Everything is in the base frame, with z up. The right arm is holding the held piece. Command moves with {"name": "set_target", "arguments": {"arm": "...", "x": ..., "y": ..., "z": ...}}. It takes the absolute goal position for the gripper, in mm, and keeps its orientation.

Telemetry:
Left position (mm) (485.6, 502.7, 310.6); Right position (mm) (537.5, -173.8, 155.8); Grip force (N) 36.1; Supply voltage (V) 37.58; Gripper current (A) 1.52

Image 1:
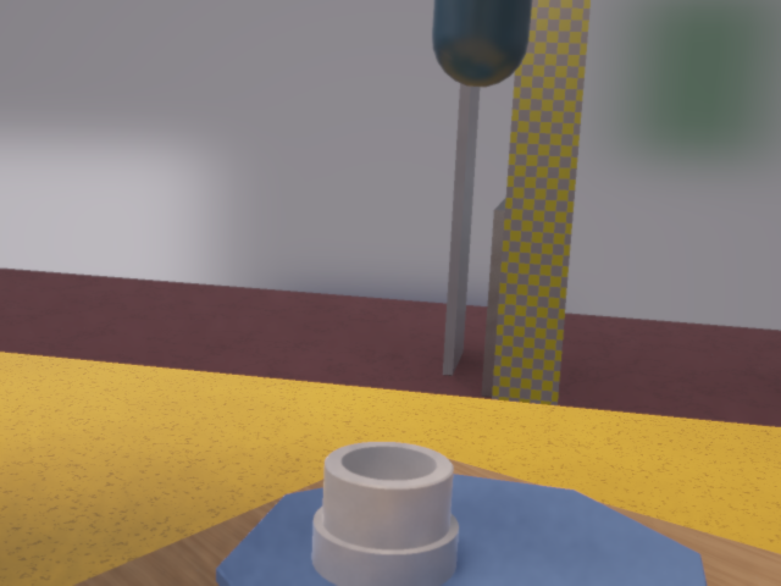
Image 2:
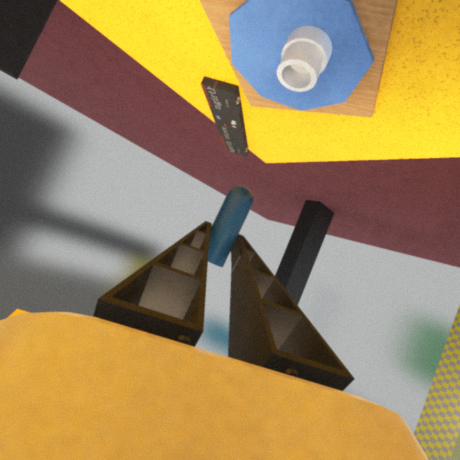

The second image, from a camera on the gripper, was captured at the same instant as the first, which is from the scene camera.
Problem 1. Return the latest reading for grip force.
36.1 N

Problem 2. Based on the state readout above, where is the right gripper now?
(537.5, -173.8, 155.8)

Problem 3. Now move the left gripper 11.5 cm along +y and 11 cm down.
{"name": "set_target", "arguments": {"arm": "left", "x": 485.6, "y": 617.7, "z": 200.6}}

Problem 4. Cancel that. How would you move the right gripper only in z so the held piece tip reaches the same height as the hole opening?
{"name": "set_target", "arguments": {"arm": "right", "x": 537.5, "y": -173.8, "z": 72.8}}
